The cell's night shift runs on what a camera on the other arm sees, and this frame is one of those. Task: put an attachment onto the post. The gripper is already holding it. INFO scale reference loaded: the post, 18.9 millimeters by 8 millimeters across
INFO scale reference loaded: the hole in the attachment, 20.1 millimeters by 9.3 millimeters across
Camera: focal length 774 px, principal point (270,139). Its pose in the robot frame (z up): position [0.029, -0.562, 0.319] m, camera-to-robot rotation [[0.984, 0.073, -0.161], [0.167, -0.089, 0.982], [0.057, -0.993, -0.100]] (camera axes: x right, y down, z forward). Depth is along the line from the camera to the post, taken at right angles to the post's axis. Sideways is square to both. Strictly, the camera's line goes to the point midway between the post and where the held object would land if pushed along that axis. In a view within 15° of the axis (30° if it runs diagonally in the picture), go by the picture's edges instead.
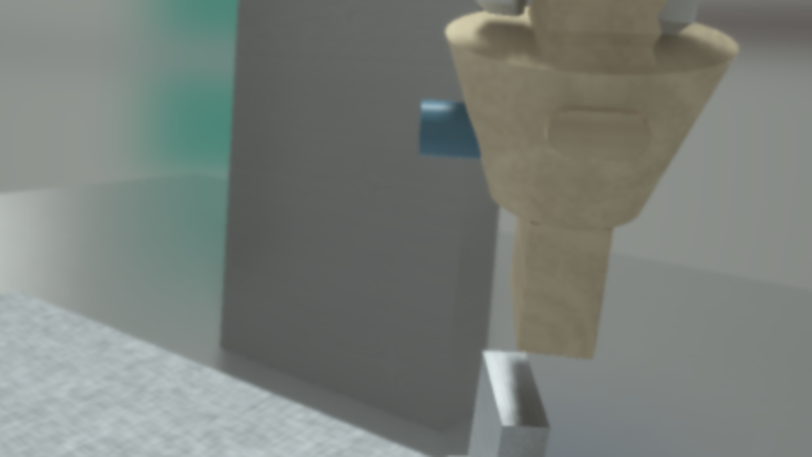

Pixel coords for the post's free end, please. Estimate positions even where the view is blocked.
(514,387)
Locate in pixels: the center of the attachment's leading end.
(548,316)
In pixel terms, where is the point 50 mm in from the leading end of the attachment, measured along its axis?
(582,43)
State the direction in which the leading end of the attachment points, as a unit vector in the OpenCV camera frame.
[0.03, 0.93, 0.37]
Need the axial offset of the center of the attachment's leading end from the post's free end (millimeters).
13.0 mm
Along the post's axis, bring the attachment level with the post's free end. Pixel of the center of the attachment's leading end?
(537,373)
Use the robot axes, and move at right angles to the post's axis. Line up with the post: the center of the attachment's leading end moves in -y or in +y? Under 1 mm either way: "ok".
-y
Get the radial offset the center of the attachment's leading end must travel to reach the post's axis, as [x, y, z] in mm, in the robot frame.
[-4.6, -4.1, -1.5]
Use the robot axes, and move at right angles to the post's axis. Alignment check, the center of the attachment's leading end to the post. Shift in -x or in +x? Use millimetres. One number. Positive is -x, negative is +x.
4.6
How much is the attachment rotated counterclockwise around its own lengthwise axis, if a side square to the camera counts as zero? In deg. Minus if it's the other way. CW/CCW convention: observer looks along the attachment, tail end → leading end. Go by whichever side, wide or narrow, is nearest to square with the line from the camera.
9
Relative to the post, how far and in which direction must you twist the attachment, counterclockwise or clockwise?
Twist it 9° counterclockwise.
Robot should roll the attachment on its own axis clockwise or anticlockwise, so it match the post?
anticlockwise
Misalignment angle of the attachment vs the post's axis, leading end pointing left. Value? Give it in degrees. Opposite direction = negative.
-3
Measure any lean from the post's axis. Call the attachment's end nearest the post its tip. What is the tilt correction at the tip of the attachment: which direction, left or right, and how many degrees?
Left, 3°
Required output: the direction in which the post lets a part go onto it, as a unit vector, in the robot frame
[0.00, 0.34, -0.94]
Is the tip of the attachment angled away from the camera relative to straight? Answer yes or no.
no
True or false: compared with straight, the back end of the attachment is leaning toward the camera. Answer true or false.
false
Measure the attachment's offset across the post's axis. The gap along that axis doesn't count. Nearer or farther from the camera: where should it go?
nearer
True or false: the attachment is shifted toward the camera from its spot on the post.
False
